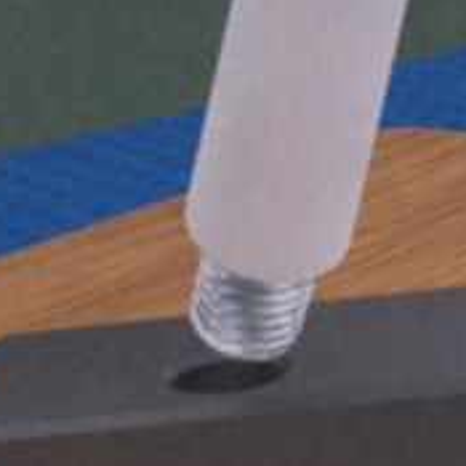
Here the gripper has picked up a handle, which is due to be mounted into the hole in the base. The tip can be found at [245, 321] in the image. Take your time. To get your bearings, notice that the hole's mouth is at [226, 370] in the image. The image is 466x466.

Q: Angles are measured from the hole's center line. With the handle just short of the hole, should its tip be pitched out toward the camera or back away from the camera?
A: Out toward the camera
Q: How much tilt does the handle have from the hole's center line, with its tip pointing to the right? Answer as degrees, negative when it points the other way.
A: -13
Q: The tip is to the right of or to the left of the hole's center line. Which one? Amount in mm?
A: Right, 4 mm
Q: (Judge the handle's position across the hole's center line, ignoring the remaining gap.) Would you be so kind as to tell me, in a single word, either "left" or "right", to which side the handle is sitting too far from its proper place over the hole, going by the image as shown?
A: right
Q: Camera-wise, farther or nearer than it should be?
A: Nearer
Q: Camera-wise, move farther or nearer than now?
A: Farther
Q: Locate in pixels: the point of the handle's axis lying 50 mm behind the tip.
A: [307, 51]
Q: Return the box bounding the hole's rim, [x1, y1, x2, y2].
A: [169, 351, 283, 390]
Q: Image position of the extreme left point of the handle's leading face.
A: [194, 319]
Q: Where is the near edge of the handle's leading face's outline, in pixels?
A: [243, 359]
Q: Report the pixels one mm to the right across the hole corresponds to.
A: 6.8
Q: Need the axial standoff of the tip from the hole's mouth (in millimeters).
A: 10 mm
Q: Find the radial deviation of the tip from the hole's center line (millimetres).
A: 10 mm
